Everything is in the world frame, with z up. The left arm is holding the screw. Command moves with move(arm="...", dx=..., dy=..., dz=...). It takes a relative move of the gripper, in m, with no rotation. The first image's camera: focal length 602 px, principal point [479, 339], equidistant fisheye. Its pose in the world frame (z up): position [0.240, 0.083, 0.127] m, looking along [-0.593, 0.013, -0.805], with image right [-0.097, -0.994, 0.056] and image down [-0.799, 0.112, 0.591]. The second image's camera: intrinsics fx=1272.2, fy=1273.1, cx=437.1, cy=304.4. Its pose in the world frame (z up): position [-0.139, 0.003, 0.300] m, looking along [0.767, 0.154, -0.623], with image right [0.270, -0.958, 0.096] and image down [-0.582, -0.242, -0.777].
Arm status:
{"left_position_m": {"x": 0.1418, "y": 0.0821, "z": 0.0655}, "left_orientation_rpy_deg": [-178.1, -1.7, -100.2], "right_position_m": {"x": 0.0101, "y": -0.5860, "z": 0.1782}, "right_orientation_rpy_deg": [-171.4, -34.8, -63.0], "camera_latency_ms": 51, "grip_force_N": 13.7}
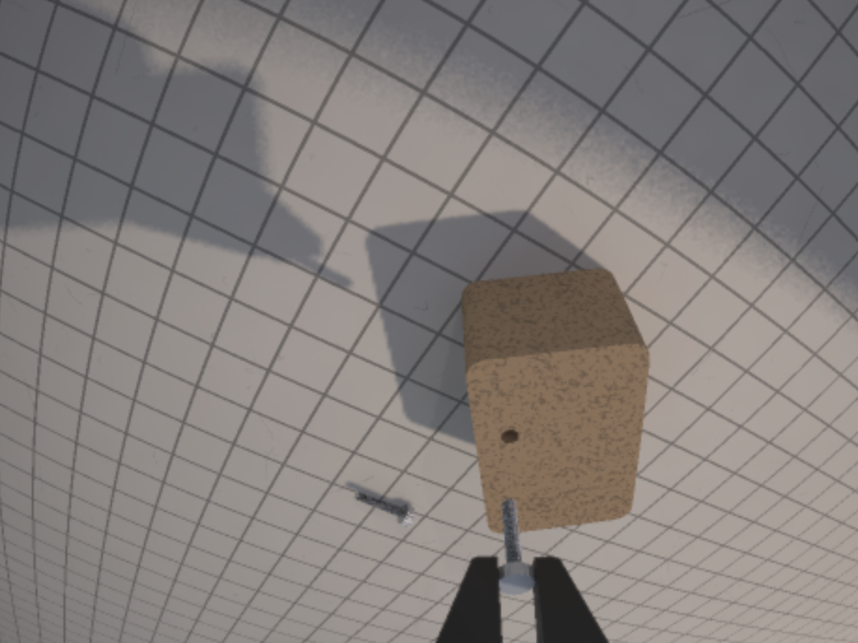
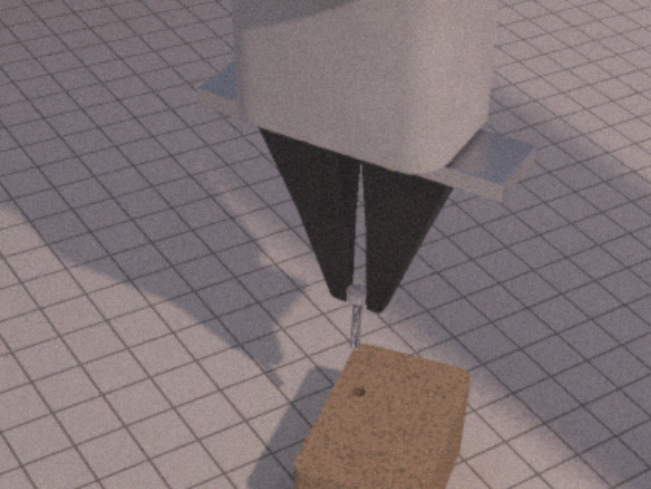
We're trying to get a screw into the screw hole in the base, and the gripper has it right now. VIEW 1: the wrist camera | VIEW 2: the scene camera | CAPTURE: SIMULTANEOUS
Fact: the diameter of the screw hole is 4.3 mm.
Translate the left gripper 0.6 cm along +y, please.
move(arm="left", dx=0.0000, dy=0.0060, dz=0.0000)
